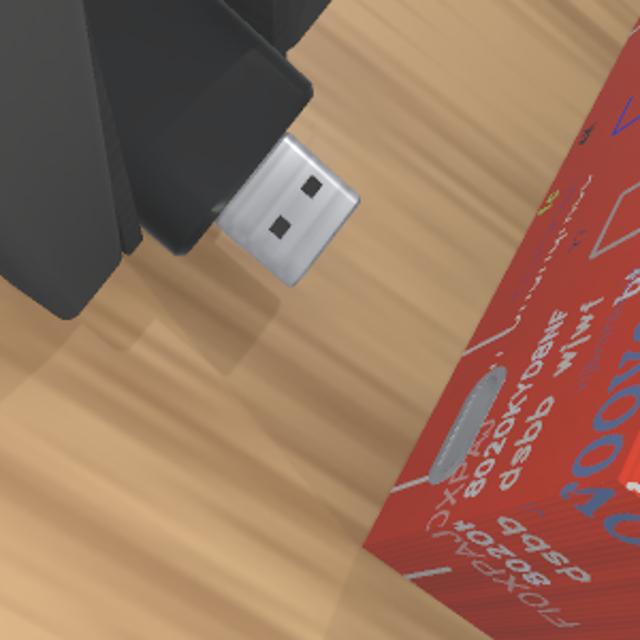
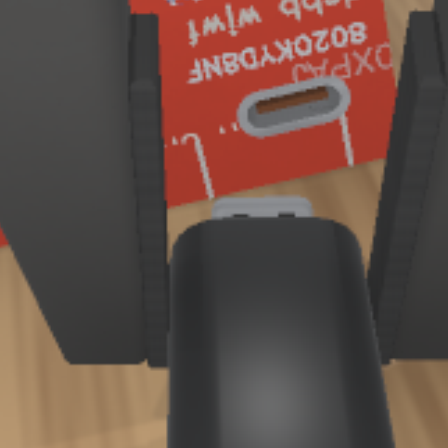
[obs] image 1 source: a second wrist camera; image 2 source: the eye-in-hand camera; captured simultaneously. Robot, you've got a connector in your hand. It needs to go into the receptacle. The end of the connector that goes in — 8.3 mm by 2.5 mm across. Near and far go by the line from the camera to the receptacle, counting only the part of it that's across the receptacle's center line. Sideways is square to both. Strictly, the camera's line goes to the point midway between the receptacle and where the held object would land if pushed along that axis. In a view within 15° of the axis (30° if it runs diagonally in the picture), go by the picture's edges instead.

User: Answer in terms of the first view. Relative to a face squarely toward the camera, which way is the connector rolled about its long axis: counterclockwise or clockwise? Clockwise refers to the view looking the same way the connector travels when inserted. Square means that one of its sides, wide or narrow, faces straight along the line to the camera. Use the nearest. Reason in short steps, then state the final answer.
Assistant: Across its tip, its midline runs from (292, 288) to (360, 199)
Square to the camera, that would run from (288, 289) to (366, 196)
So it's rolled about 22° counterclockwise
=> counterclockwise
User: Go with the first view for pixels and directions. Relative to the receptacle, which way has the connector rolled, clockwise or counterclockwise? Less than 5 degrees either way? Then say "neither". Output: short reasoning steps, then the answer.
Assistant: Across its tip, its midline runs from (292, 288) to (360, 199)
Matched to the receptacle, that would run from (296, 285) to (355, 203)
So it's rolled about 12° clockwise
=> clockwise
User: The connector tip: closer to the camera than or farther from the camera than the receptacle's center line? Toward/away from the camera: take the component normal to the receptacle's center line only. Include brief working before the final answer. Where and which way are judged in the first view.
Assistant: The first view: tip at (326, 243), receptacle at (467, 424)
The second view: tip at (262, 208), receptacle at (293, 106)
Let g be the gap along the axis, d the offset away from the first view's camera, and s the offset downward in the first view
s ≈ -3.9 mm
In the first view it looks 15.4 mm out along the axis: 0.94 g + 0.34 d + 0.01 s = 15.4
In the second view it looks -4.7 mm across the axis (right is positive): -0.59 d + 0.81 s = -4.7
Solving: g = 15.5 mm, d = 2.6 mm
=> farther
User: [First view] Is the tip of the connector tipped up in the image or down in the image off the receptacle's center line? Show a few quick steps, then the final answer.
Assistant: Tip at (326, 243)
10 mm back along its center line: (215, 145)
If it were straight, that would be at (210, 152)
The difference has a component of 8.9 px up in the image
At about 15.28 px/mm, that's 8.9 / 15.28 = 0.6 mm
Its tail end leans asin(0.6 / 10) = 3° that way, so its tip points down in the image
=> down
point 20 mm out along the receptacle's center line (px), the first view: (243, 253)
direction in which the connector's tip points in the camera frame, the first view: [0.76, 0.61, 0.22]
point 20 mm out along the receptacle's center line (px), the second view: (326, 222)
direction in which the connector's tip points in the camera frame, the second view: [-0.02, -0.63, 0.77]
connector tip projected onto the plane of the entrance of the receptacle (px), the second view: (243, 120)
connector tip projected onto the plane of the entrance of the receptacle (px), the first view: (492, 373)
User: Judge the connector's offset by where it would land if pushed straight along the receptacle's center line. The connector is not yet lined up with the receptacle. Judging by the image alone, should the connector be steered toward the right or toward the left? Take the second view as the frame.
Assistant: Toward the right
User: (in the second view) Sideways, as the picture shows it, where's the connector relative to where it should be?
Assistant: Too far left
